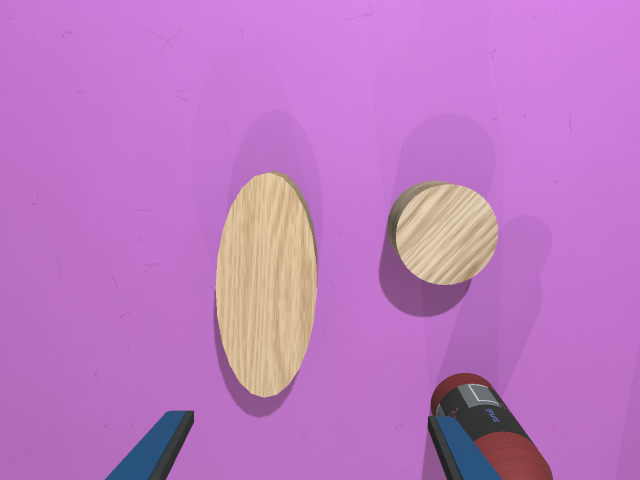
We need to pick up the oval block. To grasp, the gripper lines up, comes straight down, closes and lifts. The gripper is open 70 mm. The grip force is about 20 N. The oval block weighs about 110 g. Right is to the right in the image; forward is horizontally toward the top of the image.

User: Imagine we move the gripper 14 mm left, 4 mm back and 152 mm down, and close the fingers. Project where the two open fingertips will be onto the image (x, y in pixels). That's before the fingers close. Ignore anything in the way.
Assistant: (238, 289) and (353, 291)

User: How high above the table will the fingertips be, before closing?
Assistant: 5 mm

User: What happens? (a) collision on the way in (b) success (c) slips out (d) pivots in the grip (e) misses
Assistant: a
